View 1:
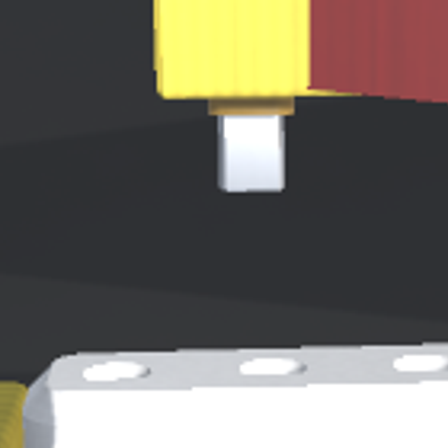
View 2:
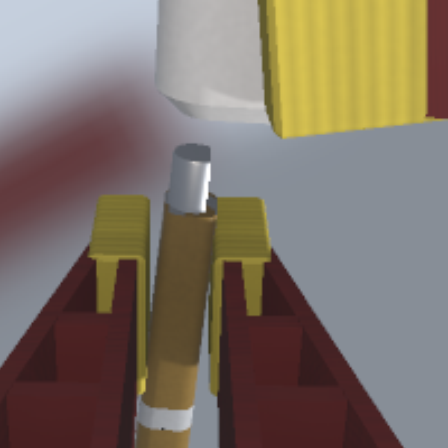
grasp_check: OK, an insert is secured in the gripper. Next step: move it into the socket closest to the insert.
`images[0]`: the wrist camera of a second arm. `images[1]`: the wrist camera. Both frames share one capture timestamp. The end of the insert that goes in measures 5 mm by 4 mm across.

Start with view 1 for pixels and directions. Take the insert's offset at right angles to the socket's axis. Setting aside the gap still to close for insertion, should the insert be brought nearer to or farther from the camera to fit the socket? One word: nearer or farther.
nearer
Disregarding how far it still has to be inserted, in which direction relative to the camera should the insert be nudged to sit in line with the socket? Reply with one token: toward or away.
toward
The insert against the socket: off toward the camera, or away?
away
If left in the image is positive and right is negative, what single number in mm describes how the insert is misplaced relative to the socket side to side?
+1.4 mm
